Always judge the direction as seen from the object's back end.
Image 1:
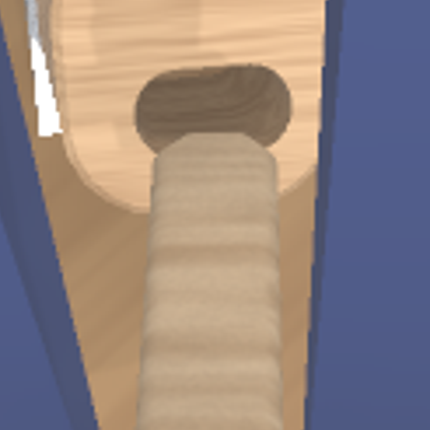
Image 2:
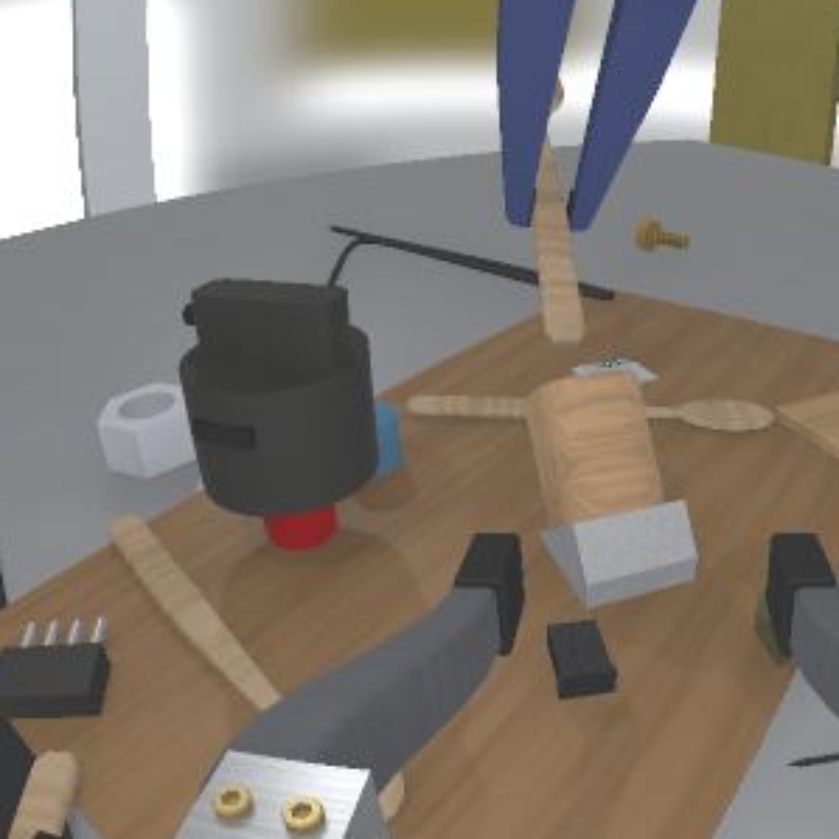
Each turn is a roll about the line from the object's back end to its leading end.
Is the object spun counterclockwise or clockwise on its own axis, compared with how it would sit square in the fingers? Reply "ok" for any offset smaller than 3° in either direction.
ok
